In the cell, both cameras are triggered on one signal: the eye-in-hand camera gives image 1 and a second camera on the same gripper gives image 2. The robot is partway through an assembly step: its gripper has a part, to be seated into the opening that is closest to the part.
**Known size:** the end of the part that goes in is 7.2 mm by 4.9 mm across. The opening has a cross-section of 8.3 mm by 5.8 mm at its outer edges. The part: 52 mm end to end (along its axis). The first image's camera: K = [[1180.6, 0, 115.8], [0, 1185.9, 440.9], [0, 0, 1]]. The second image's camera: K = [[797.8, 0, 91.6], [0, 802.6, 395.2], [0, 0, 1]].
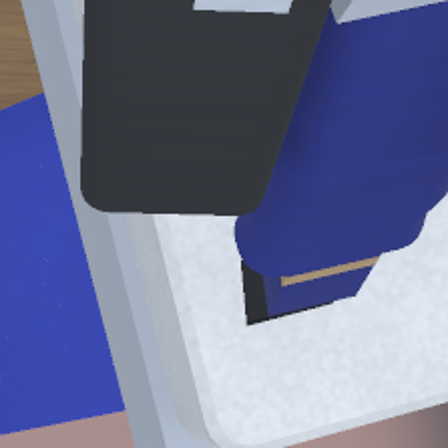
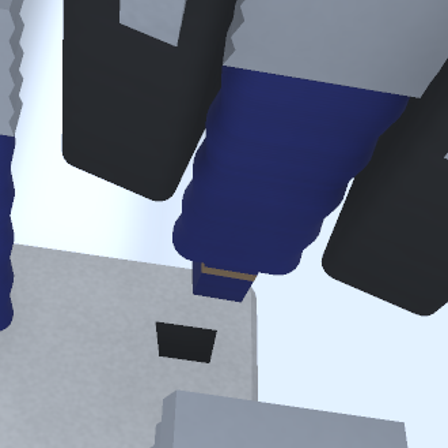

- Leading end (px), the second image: x=218, y=280
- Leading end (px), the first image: x=302, y=280
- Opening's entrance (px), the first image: x=282, y=283
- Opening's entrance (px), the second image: x=185, y=342
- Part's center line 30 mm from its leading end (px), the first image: x=407, y=64
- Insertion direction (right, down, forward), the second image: [-0.09, 0.58, 0.81]
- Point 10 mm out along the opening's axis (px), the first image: x=316, y=276
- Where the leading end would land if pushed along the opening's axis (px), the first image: x=263, y=287
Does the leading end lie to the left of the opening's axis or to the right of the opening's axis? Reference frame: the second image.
Right
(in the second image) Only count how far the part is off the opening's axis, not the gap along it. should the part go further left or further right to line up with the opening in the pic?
further left
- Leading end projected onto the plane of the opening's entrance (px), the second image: x=198, y=344
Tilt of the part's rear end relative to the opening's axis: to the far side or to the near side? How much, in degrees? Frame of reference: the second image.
Near side, 20°
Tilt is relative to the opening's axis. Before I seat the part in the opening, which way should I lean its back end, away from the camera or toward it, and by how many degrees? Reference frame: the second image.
Away from the camera, by 20 degrees.
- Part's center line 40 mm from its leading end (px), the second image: x=330, y=48
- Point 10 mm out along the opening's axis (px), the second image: x=200, y=289
